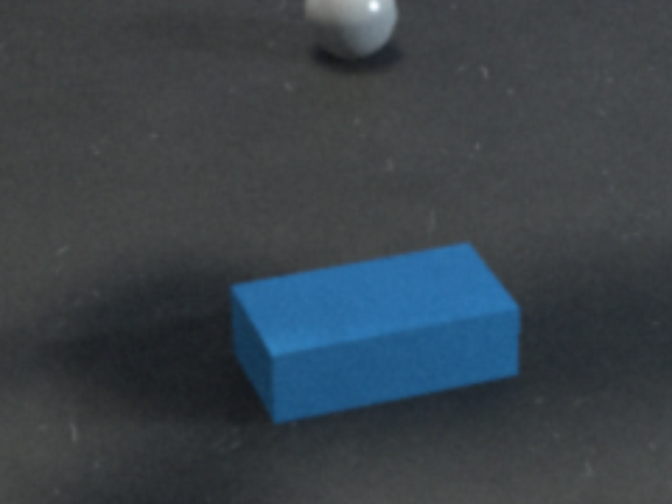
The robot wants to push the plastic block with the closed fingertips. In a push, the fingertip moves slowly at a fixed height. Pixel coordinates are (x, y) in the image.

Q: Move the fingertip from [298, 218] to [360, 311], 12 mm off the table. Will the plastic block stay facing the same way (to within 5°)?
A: Yes.
